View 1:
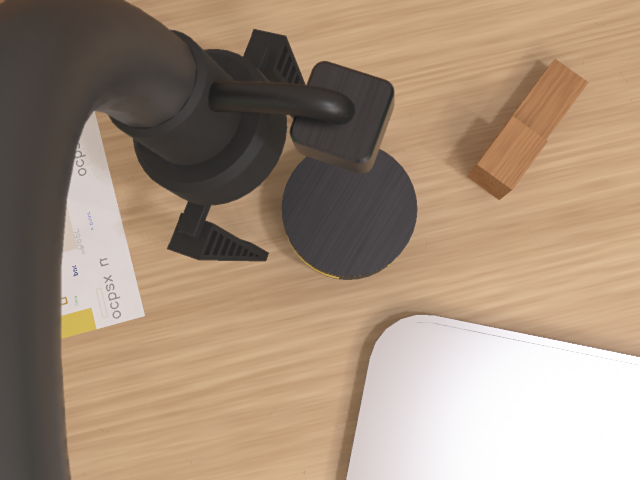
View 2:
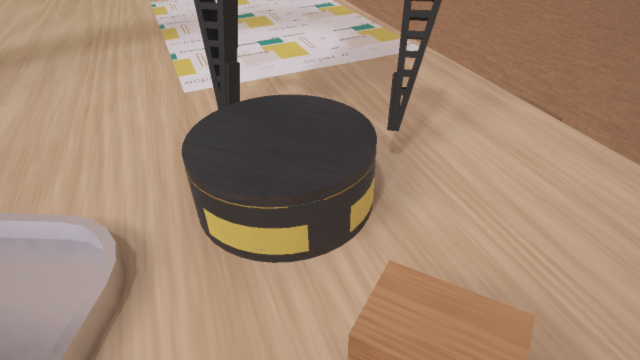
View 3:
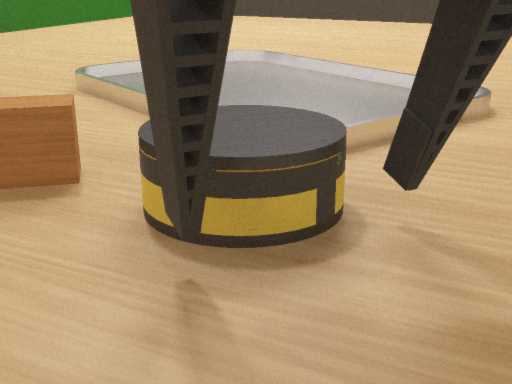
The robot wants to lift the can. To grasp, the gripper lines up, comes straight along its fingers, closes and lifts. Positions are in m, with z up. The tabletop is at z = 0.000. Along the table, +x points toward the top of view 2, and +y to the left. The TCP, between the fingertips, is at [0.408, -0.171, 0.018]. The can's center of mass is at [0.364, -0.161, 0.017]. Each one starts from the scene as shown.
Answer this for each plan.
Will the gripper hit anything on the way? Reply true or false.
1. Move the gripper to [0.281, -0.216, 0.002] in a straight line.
true
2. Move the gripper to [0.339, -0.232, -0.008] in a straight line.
true
